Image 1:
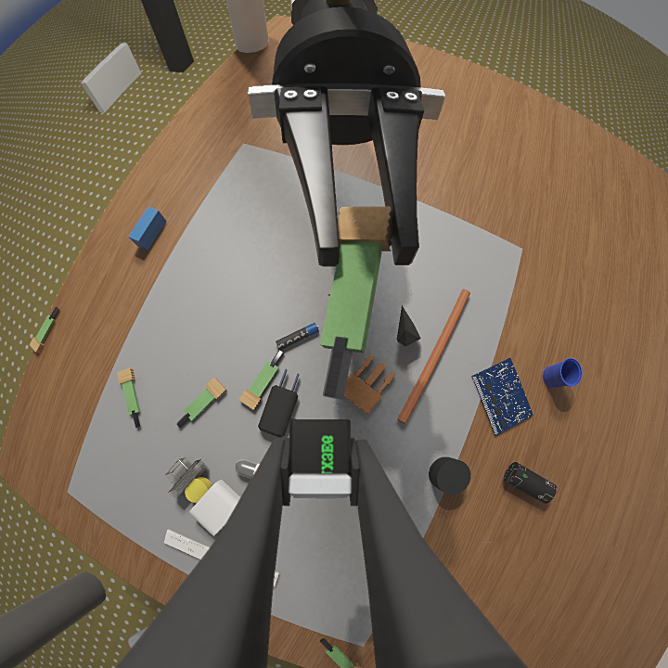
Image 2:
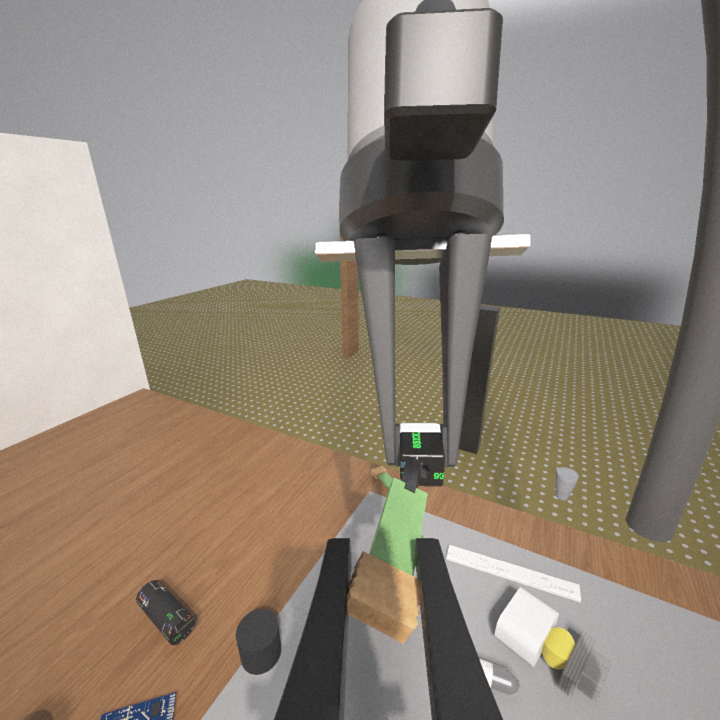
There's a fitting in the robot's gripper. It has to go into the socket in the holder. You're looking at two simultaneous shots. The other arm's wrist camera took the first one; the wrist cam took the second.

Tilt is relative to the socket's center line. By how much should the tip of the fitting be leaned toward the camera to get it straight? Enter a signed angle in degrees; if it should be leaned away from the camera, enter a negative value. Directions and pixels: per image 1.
4°
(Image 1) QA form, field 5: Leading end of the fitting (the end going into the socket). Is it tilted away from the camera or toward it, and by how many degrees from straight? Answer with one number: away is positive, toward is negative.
4°
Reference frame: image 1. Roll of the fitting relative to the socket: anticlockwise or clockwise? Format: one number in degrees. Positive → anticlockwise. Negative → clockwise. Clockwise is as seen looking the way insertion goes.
-21
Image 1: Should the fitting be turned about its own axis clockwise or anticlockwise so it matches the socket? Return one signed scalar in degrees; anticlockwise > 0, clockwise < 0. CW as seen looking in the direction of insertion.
21
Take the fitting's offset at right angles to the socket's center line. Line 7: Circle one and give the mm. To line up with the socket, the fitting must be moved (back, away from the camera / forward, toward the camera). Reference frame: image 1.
Back, away from the camera, 9.7 mm
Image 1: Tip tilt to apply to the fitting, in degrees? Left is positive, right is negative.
-11°
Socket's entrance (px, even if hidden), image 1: [320, 421]
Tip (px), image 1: [332, 397]
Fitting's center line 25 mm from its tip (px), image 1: [348, 318]
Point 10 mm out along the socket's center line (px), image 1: [320, 390]
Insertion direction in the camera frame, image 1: [0.00, 0.95, -0.30]
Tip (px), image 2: [414, 464]
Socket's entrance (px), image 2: [422, 471]
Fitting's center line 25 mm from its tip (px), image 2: [403, 508]
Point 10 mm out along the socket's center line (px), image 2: [423, 489]
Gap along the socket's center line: 6.4 mm
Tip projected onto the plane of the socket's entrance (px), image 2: [413, 453]
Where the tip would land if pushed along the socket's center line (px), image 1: [332, 419]
